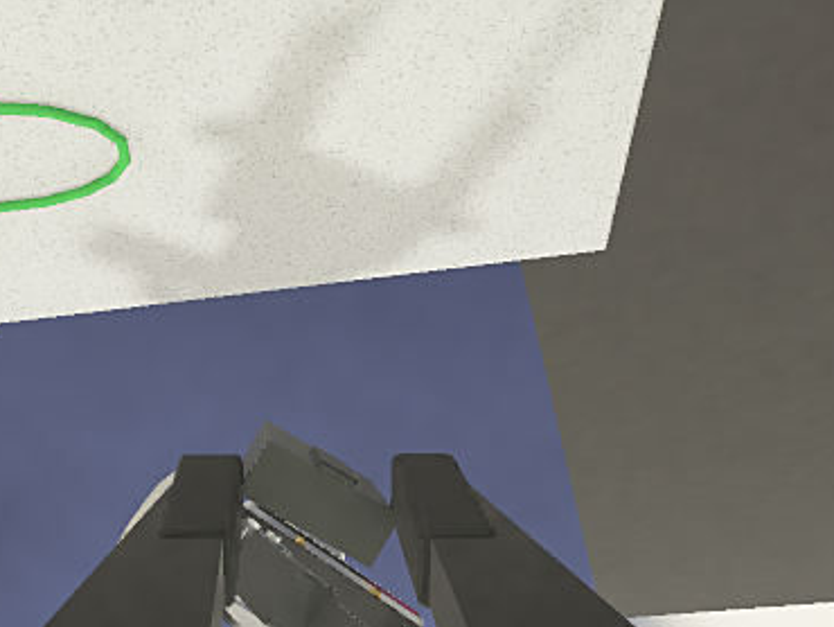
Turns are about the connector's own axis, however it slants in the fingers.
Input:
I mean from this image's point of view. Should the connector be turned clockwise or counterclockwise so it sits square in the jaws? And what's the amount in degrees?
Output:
counterclockwise, 30.4°
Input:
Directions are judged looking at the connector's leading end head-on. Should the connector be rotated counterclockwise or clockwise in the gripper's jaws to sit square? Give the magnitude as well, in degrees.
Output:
clockwise, 30.4°
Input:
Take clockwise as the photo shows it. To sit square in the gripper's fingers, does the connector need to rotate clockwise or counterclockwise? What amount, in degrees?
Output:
counterclockwise, 30.4°
